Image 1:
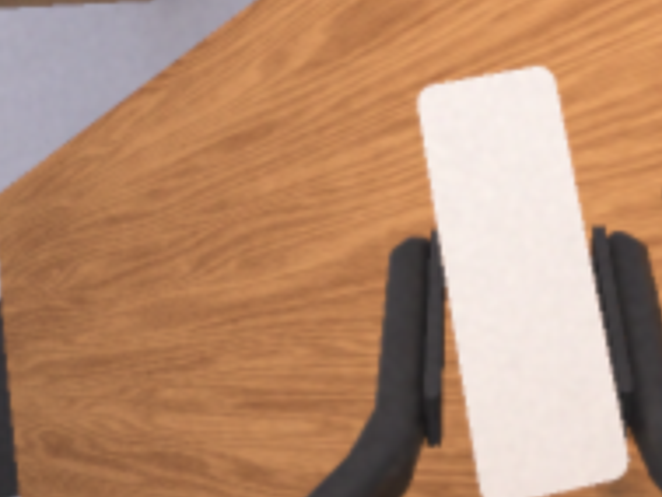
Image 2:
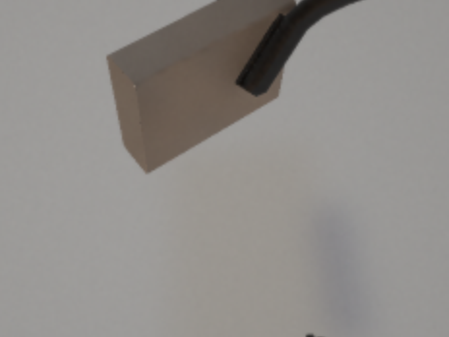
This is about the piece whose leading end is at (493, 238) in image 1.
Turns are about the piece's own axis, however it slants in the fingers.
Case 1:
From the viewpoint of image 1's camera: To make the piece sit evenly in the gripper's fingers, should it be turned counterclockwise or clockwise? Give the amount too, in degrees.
10° clockwise
